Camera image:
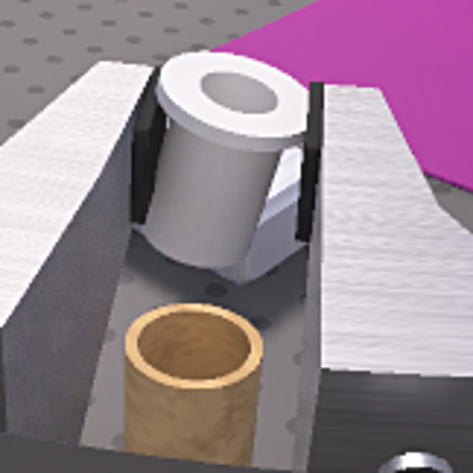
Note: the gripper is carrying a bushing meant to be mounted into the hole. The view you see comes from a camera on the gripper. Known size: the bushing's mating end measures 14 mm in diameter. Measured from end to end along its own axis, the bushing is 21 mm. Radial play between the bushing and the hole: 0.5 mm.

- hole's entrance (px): (194, 344)
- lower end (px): (195, 232)
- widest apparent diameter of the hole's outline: 113 px
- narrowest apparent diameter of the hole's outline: 69 px
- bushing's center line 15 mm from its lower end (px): (226, 135)
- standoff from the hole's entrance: 19.5 mm
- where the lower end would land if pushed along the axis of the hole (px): (189, 349)
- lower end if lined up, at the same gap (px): (200, 228)
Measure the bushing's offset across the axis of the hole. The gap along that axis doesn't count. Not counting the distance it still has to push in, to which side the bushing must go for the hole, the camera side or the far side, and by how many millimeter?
To the far side, 1.0 mm.
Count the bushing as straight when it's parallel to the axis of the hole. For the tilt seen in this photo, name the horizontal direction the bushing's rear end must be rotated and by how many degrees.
Left, 11°
